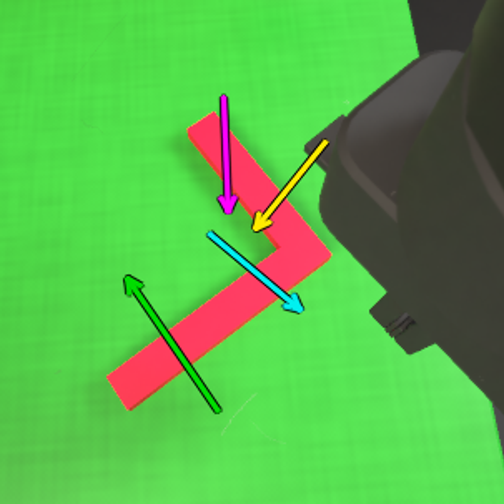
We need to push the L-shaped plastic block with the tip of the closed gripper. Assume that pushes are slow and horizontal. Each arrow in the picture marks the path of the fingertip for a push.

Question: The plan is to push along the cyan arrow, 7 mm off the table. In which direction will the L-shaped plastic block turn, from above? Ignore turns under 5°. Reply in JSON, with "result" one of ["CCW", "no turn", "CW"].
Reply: {"result": "no turn"}
